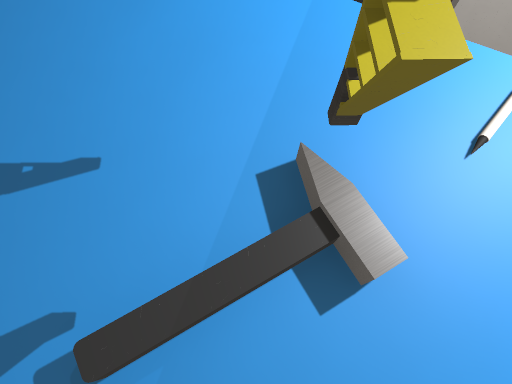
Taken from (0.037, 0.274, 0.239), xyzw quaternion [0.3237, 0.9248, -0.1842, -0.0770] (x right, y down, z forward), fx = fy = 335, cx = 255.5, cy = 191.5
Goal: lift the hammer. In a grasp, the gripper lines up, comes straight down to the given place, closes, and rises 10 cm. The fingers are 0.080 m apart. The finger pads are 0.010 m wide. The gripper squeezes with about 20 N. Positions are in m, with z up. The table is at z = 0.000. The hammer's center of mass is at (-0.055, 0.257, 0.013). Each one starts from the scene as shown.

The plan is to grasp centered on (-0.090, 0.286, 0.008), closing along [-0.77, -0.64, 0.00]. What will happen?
It slips out as the fingers close.

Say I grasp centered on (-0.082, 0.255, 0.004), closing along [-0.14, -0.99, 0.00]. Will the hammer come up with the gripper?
No.
